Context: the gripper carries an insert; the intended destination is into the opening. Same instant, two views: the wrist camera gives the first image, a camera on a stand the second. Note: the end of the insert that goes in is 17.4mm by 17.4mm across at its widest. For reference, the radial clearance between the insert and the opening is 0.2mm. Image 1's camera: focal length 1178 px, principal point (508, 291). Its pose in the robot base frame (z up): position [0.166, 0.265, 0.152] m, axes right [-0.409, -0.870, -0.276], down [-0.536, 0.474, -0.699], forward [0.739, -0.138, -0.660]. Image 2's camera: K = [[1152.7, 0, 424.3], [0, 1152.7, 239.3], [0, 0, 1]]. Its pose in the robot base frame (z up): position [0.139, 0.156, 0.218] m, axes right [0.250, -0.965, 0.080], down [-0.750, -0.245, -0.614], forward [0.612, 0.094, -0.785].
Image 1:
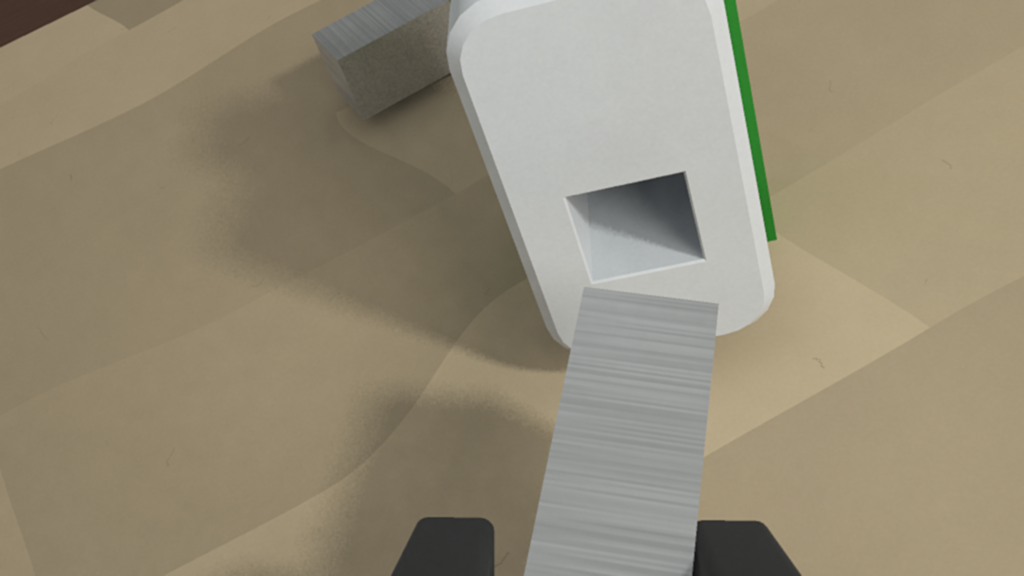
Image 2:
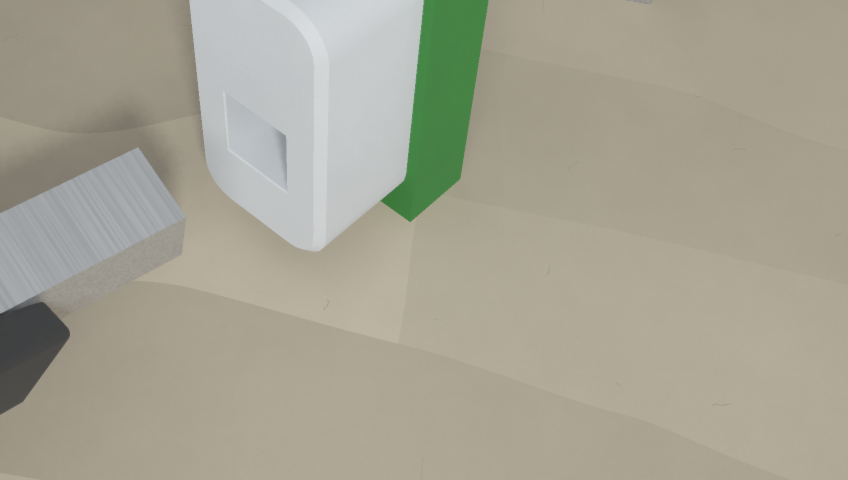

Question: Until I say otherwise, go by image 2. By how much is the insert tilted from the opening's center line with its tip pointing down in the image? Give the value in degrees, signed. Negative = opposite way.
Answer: 9
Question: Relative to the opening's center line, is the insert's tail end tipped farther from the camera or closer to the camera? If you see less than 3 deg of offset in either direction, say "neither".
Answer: Farther
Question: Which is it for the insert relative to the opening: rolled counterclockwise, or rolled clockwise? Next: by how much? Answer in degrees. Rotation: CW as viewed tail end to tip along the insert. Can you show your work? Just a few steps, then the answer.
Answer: Across its tip, its midline runs from (137, 168) to (184, 236)
Matched to the opening, that would run from (138, 175) to (183, 230)
So it's rolled about 15° clockwise
Final answer: Clockwise, 15 deg
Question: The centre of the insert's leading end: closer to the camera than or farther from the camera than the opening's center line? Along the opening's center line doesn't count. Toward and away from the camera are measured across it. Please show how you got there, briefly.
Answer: Image 2: tip at (160, 202), opening at (255, 143)
Image 1: tip at (646, 339), opening at (636, 230)
Let g be the gap along the axis, d the offset away from image 2's camera, and s the offset downward in image 2
s ≈ -1.7 mm
In image 2 it looks 22.1 mm out along the axis: 0.89 g + 0.46 d = 22.1
In image 1 it looks -0.2 mm across the axis (right is positive): -0.46 d + 0.89 s = -0.2
Solving: g = 26.3 mm, d = -2.9 mm
Final answer: Closer
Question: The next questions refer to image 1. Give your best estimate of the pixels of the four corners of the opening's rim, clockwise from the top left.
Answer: (565, 198), (683, 173), (704, 260), (592, 282)
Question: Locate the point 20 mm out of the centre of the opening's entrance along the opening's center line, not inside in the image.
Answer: (646, 322)
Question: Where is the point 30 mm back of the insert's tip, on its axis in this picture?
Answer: (617, 529)
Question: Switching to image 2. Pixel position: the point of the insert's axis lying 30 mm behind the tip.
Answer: (20, 273)
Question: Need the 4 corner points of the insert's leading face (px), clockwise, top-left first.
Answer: (138, 147), (186, 217), (181, 254), (136, 188)
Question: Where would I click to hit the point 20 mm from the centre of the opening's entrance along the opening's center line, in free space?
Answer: (185, 194)
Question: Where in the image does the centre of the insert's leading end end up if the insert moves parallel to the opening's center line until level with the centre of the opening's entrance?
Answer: (255, 133)
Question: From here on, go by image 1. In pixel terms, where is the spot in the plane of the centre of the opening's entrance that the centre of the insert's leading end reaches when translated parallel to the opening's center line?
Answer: (633, 213)
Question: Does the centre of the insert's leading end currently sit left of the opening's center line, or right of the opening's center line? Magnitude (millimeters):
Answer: Left, 0.2 mm
